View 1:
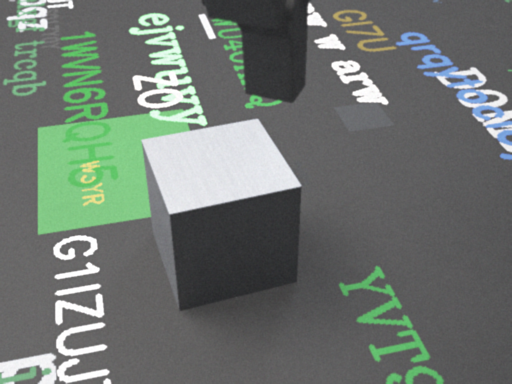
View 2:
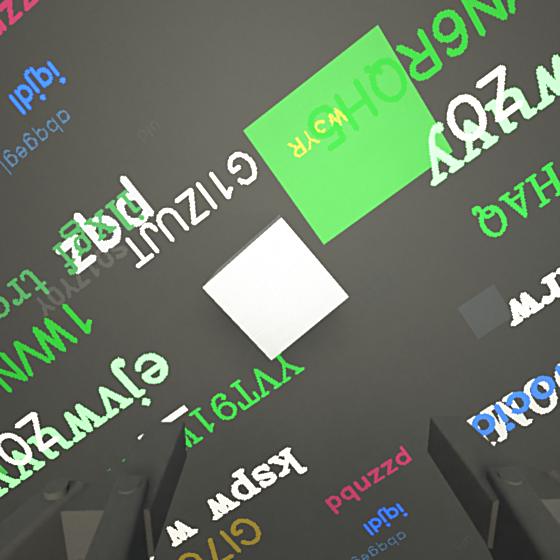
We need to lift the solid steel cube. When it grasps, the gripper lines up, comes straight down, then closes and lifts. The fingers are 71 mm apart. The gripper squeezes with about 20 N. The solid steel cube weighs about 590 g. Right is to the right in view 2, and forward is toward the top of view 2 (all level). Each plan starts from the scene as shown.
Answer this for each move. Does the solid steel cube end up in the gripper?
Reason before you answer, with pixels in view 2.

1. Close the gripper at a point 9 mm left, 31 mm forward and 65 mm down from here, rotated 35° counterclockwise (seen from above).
Open fingertips: (212, 328) and (340, 238)
Their height above the table: 27 mm
Way in: clear.
The fingers overlap it by 15 mm from their tips.
Width at the pads: 42 mm
Once gripped, the pads press on it about 5° from head-on.
Weight: about 590 g
Center of mass: (275, 281), 0 mm horizontally from the middle of where it's gripped
The pads can hold that.
Answer: Yes

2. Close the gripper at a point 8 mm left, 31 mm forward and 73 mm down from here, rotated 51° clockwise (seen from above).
Open fingertips: (226, 221) and (322, 334)
Their height above the table: 19 mm
Way in: clear.
The fingers overlap it by 23 mm from their tips.
Width at the pads: 41 mm
Once gripped, the pads press on it head-on.
Weight: about 590 g
Center of mass: (275, 281), 1 mm horizontally from the middle of where it's gripped
The pads can hold that.
Answer: Yes
